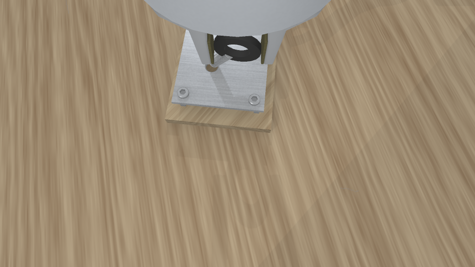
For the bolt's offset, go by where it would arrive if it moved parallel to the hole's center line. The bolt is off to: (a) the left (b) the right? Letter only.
b

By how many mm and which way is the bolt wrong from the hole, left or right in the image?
1.4 mm right

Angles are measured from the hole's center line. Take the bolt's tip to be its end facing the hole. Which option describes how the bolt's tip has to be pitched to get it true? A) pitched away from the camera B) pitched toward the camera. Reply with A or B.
B

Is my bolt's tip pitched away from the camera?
Yes.

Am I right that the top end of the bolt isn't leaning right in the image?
No

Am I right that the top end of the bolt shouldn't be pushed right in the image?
Yes

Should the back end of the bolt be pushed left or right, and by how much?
Left, 29°
